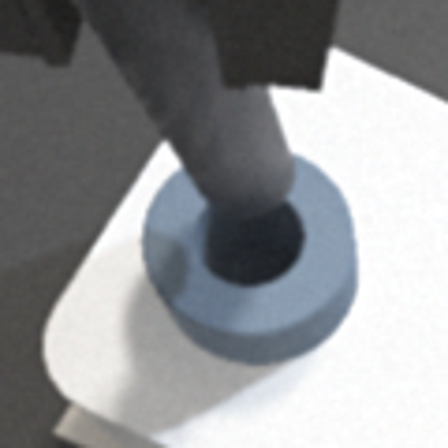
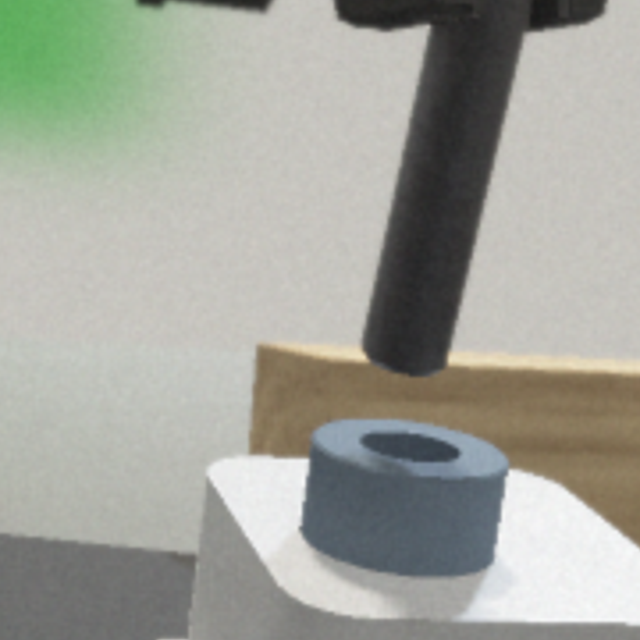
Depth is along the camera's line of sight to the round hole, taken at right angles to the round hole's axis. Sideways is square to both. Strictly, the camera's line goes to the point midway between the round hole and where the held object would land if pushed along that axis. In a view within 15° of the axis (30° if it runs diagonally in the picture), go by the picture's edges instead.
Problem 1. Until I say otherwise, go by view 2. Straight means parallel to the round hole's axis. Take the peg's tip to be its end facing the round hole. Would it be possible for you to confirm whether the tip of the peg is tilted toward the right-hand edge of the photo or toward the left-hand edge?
It is tilted toward the left-hand edge.

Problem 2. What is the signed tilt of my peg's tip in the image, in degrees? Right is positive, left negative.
-5°

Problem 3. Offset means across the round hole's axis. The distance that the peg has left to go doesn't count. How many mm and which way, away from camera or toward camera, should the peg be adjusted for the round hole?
2.8 mm toward the camera.

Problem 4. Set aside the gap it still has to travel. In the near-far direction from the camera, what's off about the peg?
It's too far from the camera.

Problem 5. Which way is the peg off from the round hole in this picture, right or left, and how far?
Left, 2.3 mm

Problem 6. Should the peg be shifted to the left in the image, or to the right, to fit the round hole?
It should be shifted to the right.

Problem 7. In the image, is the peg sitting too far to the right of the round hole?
No

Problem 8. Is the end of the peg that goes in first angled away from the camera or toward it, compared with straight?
away
